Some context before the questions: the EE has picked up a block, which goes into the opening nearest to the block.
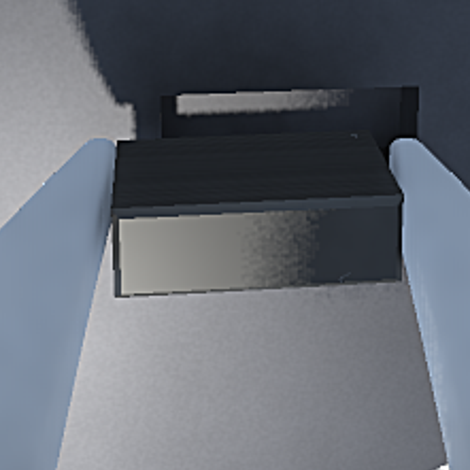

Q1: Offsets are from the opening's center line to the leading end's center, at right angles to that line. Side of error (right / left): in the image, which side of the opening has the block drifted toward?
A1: Left
